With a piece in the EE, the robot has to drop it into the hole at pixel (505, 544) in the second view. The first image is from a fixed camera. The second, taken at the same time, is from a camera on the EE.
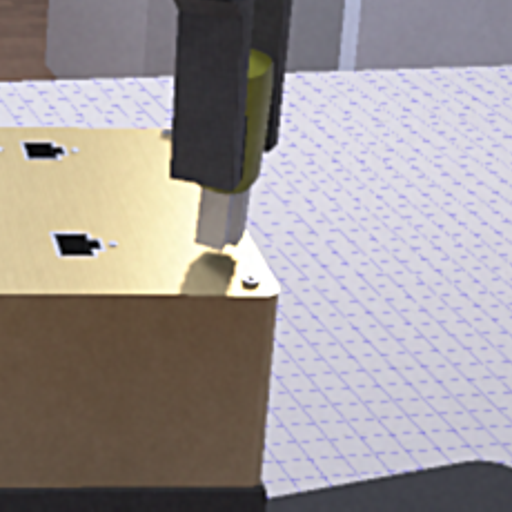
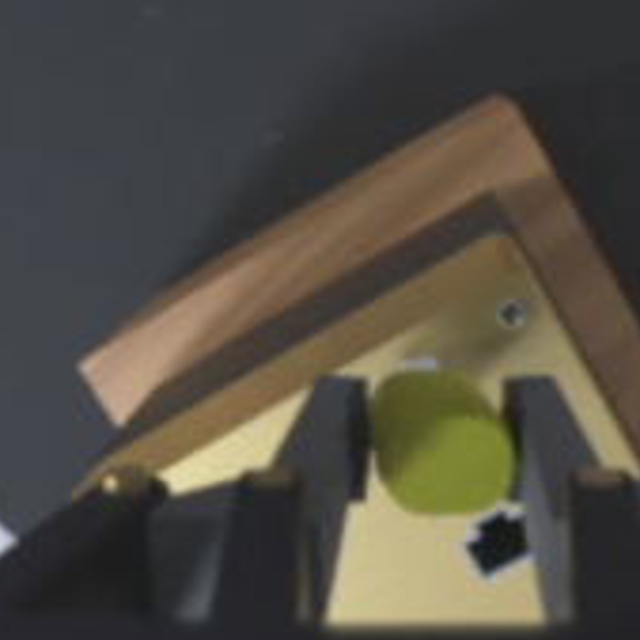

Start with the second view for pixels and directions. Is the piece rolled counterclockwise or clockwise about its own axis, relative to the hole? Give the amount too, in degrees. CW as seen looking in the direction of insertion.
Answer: clockwise, 30°
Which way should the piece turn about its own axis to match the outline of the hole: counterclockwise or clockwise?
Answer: counterclockwise
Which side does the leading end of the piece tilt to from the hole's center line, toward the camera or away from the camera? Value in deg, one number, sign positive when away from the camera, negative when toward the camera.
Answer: 4
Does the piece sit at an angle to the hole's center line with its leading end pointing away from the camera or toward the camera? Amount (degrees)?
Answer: away, 4°
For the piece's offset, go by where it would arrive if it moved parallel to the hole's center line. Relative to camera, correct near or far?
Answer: Far
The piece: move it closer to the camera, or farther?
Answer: Farther
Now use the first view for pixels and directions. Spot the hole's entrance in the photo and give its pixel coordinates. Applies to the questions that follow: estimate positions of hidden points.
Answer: [73, 244]
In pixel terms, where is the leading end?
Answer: [216, 236]
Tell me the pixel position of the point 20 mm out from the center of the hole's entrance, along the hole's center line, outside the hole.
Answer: [78, 158]
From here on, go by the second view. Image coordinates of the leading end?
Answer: [418, 392]
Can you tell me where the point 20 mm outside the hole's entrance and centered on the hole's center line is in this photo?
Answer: [513, 598]
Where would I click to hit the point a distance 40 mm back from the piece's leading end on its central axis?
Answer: [446, 462]
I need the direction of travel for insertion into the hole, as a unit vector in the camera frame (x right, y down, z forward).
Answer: [0.00, -0.26, 0.97]
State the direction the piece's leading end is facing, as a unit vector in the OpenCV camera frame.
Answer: [-0.10, -0.19, 0.98]
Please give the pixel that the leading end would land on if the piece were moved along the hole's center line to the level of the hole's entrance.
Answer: [418, 387]
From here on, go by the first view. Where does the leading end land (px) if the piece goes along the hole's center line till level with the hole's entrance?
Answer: [215, 248]
